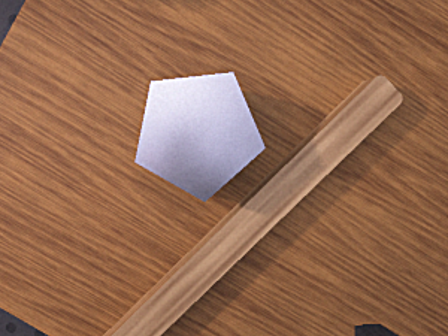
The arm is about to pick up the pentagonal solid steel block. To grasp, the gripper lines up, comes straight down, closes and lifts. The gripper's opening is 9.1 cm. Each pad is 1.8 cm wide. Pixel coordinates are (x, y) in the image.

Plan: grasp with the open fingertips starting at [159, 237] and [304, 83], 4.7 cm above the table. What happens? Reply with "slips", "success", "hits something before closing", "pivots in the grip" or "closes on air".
closes on air
